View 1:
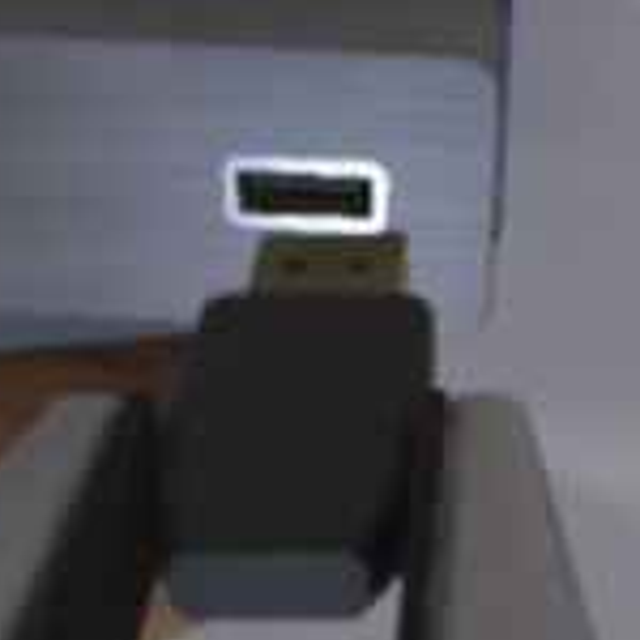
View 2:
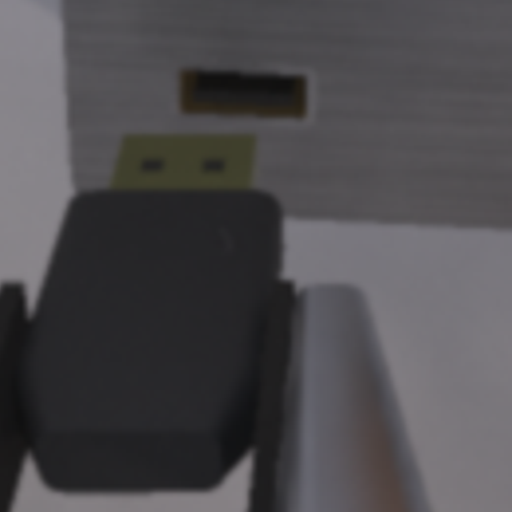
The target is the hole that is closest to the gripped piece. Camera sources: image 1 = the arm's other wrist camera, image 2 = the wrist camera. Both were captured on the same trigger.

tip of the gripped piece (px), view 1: (335, 253)
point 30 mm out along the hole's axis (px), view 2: (214, 273)
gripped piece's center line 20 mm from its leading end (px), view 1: (307, 393)
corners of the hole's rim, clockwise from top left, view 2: (178, 68), (308, 75), (306, 119), (178, 113)
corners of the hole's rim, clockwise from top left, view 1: (234, 167), (375, 174), (374, 222), (236, 215)
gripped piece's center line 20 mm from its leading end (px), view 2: (165, 282)
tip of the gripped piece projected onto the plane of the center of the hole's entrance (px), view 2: (203, 97)

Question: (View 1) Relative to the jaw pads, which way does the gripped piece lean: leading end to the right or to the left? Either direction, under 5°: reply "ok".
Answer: ok
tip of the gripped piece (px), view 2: (191, 154)

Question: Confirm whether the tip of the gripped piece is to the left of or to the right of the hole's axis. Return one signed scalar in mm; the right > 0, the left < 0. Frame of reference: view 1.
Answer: 3.6

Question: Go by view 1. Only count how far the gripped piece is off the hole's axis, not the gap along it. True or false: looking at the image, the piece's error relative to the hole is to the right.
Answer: True
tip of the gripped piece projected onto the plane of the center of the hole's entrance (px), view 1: (348, 191)

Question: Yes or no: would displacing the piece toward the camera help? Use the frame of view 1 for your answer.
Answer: No
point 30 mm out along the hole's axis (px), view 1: (257, 389)
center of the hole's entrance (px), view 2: (243, 94)
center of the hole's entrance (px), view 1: (305, 194)

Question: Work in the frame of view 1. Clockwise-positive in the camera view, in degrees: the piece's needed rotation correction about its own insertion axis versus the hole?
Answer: 4°
